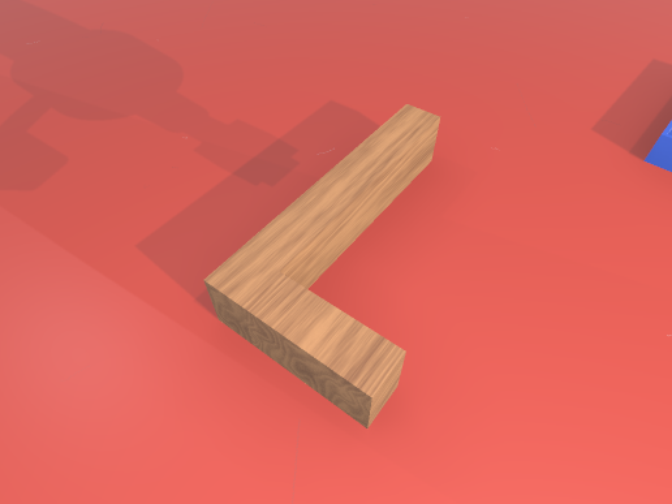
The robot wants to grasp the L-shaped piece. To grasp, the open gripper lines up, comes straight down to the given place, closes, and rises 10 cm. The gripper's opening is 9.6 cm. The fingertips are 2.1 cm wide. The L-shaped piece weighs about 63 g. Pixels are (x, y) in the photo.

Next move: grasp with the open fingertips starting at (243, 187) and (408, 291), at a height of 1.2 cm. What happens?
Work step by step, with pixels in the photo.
Way in: clear.
The fingers overlap it by 1.6 cm from their tips.
Width at the pads: 2.0 cm
Once gripped, the pads press on it head-on.
Weight: about 63 g
Center of mass: (336, 241), 1.0 cm horizontally from the middle of where it's gripped
The pads can hold that.
Answer: It's held firmly, and lifts cleanly.
